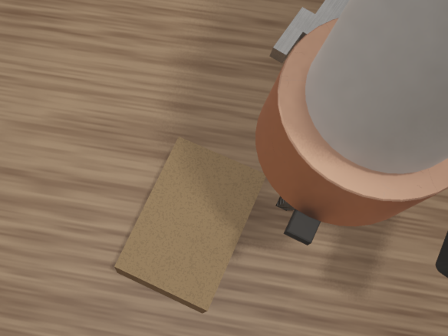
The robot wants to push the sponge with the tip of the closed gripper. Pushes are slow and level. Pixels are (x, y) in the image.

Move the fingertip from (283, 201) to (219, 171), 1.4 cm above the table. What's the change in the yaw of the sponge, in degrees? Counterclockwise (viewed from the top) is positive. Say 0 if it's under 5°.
24
